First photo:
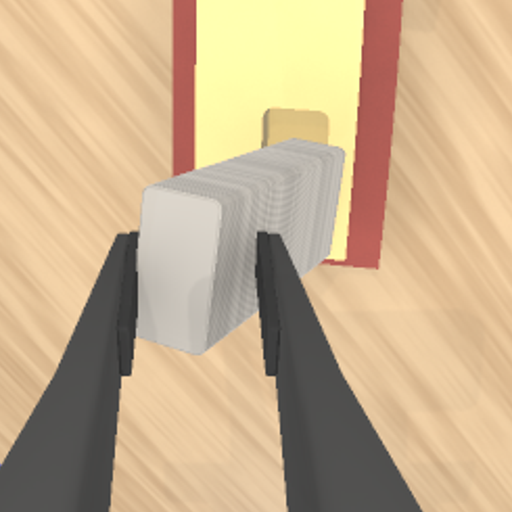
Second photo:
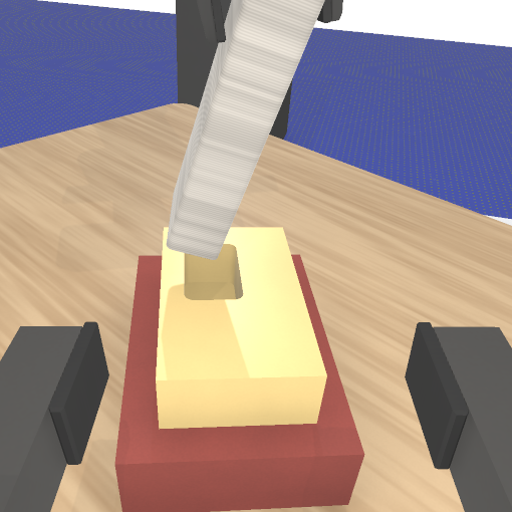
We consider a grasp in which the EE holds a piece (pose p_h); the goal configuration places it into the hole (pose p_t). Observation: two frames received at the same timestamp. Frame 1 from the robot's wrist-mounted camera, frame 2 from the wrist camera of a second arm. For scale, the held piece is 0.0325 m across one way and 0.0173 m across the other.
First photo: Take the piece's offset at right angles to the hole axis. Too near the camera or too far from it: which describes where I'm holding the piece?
Too far from it.
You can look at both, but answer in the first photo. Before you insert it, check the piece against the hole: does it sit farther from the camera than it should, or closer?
Farther
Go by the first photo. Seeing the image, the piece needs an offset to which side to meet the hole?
The left
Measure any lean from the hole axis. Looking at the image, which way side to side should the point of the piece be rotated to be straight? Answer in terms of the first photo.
Left
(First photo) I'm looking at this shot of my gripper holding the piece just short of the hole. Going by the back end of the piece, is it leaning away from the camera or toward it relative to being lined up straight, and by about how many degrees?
Toward the camera, 6.4°
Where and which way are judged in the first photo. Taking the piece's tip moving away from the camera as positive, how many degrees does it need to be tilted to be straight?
-6.4°
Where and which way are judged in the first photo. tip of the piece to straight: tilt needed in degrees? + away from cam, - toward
-6.4°
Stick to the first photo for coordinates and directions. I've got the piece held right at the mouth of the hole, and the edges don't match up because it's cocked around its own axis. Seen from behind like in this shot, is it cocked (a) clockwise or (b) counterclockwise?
a
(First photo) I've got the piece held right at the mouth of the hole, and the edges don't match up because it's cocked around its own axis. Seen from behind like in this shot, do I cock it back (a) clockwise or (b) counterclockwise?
b
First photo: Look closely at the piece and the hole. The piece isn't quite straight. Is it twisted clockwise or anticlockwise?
clockwise
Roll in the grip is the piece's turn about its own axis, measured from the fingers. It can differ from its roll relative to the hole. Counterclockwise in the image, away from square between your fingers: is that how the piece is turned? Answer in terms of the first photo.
No
